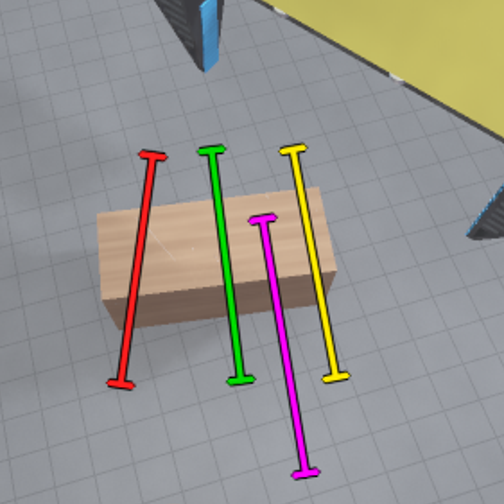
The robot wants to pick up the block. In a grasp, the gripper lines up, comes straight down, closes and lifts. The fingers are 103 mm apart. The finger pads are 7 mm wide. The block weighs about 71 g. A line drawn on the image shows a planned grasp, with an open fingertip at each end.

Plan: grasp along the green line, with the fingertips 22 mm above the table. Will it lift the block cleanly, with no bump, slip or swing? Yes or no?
Yes
